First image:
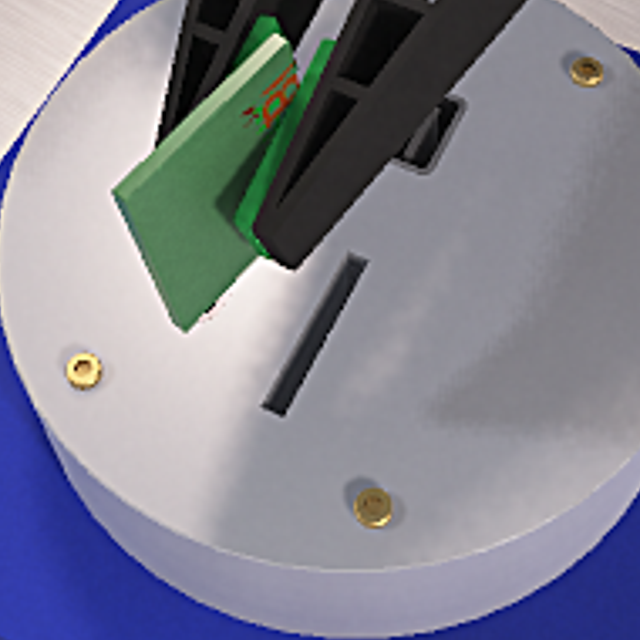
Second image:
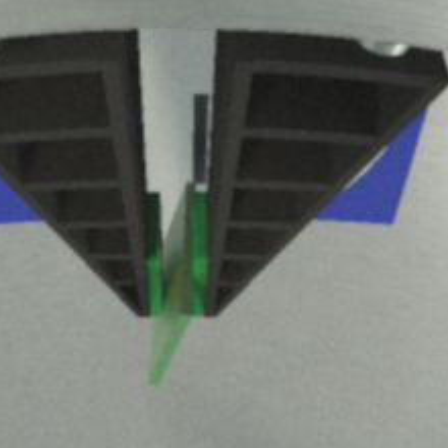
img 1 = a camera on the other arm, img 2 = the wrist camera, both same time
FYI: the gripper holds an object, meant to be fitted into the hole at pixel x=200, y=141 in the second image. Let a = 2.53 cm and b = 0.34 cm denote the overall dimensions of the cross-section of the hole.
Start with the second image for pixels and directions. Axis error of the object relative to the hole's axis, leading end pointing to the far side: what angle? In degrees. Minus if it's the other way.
-4
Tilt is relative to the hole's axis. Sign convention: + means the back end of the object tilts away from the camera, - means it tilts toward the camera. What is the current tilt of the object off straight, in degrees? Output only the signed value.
+4
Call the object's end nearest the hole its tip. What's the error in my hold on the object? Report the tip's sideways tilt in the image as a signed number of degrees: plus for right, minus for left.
2°
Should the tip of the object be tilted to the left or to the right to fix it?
The tip should be tilted to the left.
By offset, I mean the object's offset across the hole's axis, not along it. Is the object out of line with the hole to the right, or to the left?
left
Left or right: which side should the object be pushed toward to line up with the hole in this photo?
right
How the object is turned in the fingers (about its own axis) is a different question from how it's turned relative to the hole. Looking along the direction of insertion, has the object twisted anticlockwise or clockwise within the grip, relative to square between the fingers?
clockwise
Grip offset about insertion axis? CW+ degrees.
+15°
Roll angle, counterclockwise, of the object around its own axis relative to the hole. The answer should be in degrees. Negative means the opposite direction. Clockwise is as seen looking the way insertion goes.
-15
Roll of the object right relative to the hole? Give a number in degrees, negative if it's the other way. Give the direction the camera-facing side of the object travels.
15
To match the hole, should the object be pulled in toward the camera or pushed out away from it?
Pulled in
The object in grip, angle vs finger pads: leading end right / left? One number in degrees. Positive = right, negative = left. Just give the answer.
2
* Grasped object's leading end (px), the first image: [249, 256]
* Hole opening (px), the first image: [316, 331]
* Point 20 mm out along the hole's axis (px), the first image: [309, 255]
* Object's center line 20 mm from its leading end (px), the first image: [221, 172]
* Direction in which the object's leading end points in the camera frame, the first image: [0.12, 0.54, 0.83]
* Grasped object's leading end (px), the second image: [175, 222]
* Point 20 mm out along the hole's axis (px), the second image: [202, 195]
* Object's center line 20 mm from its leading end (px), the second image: [171, 299]
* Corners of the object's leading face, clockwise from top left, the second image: [186, 180], [196, 183], [166, 259], [157, 258]
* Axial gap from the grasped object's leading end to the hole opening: 23.1 mm
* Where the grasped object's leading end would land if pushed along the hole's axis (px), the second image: [175, 157]
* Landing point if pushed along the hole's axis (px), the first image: [263, 343]
